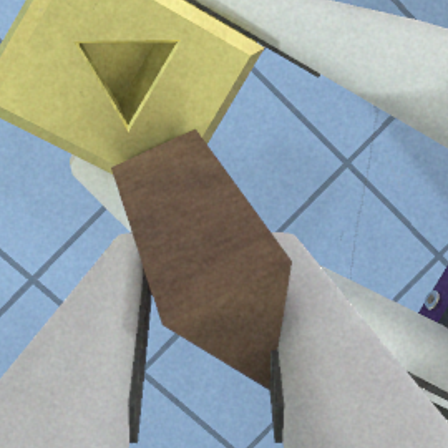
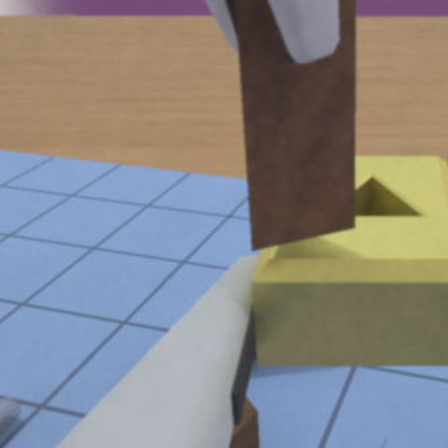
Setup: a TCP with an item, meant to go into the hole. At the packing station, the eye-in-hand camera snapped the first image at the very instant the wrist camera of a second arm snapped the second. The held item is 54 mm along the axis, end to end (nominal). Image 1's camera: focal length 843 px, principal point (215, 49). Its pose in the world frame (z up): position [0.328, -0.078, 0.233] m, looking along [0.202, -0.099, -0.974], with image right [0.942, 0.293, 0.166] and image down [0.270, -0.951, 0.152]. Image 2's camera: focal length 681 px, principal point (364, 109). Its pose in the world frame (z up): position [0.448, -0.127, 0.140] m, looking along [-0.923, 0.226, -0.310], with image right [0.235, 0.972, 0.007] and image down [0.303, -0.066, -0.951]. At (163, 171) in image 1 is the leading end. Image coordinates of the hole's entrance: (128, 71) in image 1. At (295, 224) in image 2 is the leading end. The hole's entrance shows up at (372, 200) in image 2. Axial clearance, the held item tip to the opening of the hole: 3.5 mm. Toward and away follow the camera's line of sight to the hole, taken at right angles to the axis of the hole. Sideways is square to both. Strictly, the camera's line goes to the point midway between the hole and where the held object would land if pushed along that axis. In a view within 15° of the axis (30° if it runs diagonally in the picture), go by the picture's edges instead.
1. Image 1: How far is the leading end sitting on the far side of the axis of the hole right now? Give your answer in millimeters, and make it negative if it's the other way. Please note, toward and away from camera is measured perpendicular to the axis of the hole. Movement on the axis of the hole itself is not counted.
18

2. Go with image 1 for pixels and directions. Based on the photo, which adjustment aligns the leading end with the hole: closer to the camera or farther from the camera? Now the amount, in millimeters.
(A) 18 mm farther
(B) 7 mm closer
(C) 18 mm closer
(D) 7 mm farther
C

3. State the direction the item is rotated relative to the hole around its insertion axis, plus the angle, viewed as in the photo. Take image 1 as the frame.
counterclockwise, 23°
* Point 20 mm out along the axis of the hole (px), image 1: (144, 99)
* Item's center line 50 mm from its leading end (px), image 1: (233, 309)
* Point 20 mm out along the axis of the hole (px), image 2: (373, 91)
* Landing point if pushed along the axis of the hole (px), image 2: (296, 243)
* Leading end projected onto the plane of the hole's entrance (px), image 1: (160, 164)
